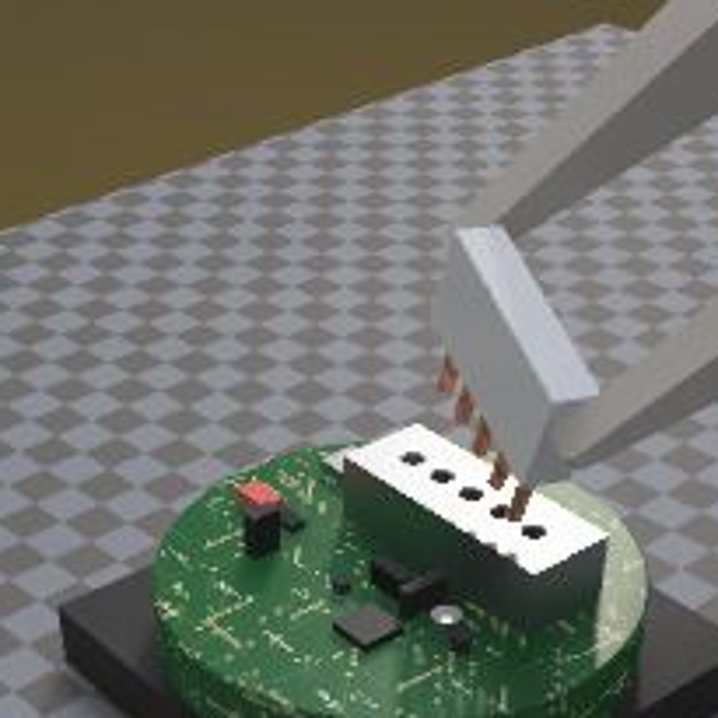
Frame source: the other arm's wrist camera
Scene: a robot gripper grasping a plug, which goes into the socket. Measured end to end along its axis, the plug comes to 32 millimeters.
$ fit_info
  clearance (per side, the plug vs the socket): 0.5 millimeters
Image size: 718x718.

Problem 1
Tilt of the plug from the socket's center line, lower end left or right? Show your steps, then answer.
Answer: Lower end at [478, 450]
30 mm back along its center line: [524, 319]
If it were straight, that would be at [489, 290]
The difference has a component of 36.1 px right
At about 6.13 px/mm, that's 36.1 / 6.13 = 5.9 mm
Its top leans asin(5.9 / 30) = 11° that way, so its lower end points left
So: left
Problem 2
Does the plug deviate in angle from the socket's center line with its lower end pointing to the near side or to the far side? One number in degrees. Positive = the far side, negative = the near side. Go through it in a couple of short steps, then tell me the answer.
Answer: If it were straight, the plug would be seen about 60° from end-on
It's seen about 47° from end-on
Its top leans 60 - 47 = 13° to the near side, so its lower end points to the far side
So: 13
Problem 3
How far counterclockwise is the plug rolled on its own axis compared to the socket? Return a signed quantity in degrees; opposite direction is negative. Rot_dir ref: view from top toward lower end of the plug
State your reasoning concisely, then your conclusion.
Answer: Across its lower end, its midline runs from [470, 451] to [486, 449]
Matched to the socket, that would run from [472, 453] to [485, 447]
So it's rolled about 18° clockwise
So: -18
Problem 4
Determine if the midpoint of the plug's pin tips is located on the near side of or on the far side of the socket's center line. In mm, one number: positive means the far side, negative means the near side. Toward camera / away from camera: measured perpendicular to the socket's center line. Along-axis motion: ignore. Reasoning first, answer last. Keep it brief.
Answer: Lower end at [478, 450], socket at [471, 493]
Gap along the axis ≈ 8.5 mm
Pushed straight in, it lands at [475, 491]
Its miss has a component of 2.1 px to the far side
Scale that way ≈ 2.95 px/mm
Offset = 2.1 / 2.95 = 0.7 mm
So: 0.7
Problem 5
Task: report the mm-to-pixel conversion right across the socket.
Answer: 5.5
